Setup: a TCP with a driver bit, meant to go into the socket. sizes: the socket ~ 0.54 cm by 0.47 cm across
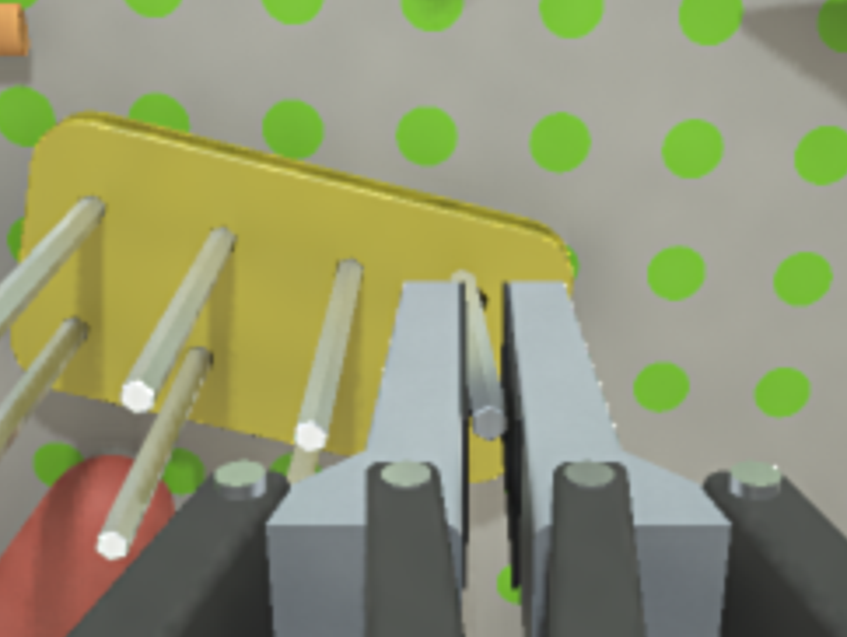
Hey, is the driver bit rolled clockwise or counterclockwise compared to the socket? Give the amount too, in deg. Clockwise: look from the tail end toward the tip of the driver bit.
Can't tell exactly from this view: somewhere between 3° counterclockwise and 36° counterclockwise. I'd look again from closer, or from another side.

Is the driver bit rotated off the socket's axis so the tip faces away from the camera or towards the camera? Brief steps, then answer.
Tip at (462, 282)
50 mm back along its center line: (479, 372)
If it were straight, that would be at (462, 411)
The difference has a component of 36.6 px towards the camera
At about 6.3 px/mm, that's 36.6 / 6.3 = 5.8 mm
Its tail end leans asin(5.8 / 50) = 7° that way, so its tip points away from the camera
Answer: Away

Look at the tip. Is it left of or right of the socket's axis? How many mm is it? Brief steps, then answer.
Tip at (462, 282), socket at (474, 301)
Gap along the axis ≈ 6.9 mm
Pushed straight in, it lands at (462, 268)
Its miss has a component of 11.7 px left
Scale that way ≈ 5.34 px/mm
Offset = 11.7 / 5.34 = 2.2 mm
Answer: Left, 2.2 mm

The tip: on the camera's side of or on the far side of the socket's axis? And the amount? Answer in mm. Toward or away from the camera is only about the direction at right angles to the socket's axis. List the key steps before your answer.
Tip at (462, 282), socket at (474, 301)
Gap along the axis ≈ 6.9 mm
Pushed straight in, it lands at (462, 268)
Its miss has a component of 33.5 px towards the camera
Scale that way ≈ 4.97 px/mm
Offset = 33.5 / 4.97 = 6.7 mm
Answer: Camera's side, 6.7 mm
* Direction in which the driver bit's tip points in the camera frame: [-0.05, -0.30, 0.95]
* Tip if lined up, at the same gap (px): (474, 316)
